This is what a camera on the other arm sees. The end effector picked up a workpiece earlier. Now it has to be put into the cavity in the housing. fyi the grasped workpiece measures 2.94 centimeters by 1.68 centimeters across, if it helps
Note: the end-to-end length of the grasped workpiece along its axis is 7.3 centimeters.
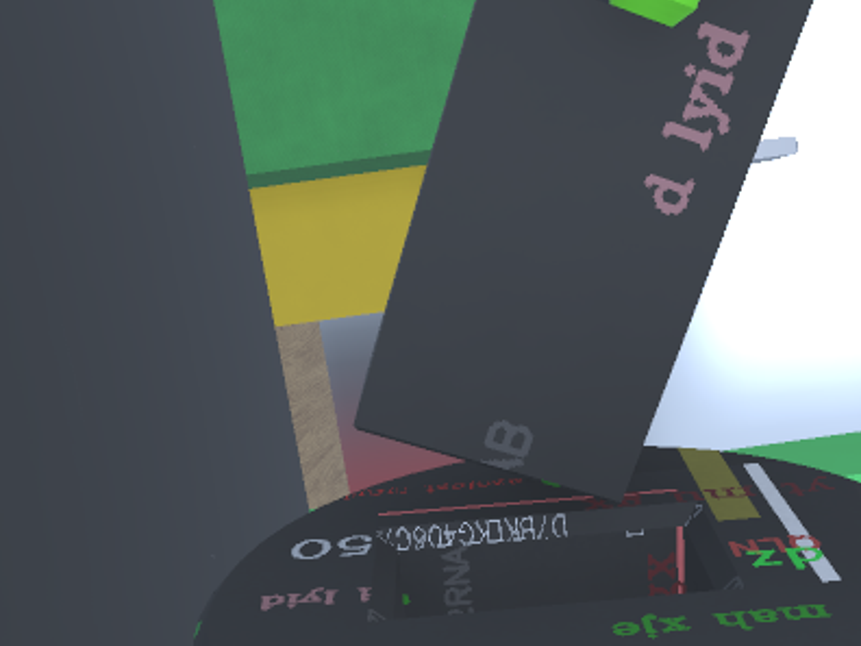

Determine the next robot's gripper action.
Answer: Swing the workpiece's rear end 22° left and 2° away from the camera, pivoting on its leading end. Move the workpiece 5.6 mm right and 17.1 mm towards the camera. Then slide it straight in.
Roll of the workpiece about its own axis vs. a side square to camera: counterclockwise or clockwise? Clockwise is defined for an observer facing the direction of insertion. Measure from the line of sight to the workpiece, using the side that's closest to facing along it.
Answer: counterclockwise
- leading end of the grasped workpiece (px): [487, 441]
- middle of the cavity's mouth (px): [548, 555]
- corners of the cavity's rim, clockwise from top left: [396, 533], [684, 509], [719, 580], [390, 610]
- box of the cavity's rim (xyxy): [390, 509, 719, 610]
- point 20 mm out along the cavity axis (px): [537, 363]
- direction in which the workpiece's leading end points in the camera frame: [-0.33, 0.88, 0.35]
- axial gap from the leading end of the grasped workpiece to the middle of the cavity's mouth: 6.8 mm
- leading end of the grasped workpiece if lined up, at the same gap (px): [544, 492]
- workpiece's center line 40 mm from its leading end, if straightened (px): [458, 61]
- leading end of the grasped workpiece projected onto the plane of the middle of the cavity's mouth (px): [492, 498]
